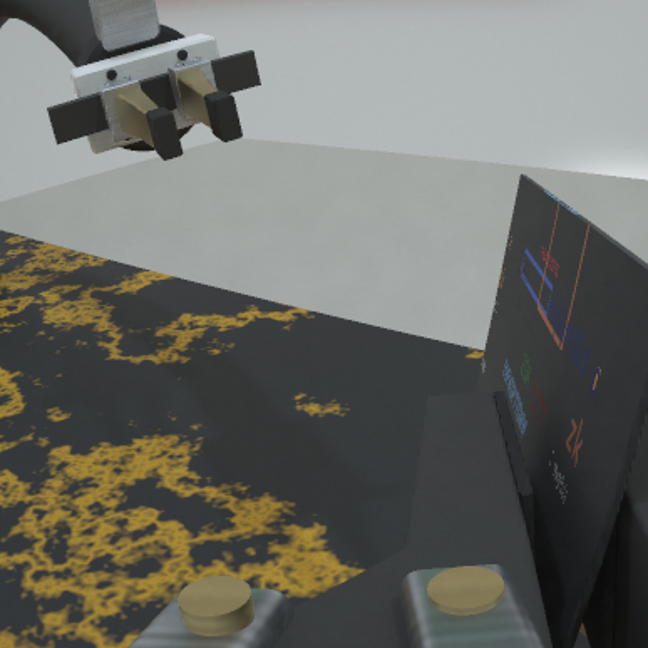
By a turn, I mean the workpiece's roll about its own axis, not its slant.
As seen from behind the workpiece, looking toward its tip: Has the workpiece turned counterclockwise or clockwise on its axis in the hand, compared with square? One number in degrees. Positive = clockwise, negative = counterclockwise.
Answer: 15
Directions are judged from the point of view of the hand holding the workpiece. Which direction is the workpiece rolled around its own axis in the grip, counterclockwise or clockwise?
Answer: clockwise
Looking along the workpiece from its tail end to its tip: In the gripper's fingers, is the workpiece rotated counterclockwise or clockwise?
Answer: clockwise
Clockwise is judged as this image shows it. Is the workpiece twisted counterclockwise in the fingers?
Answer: no
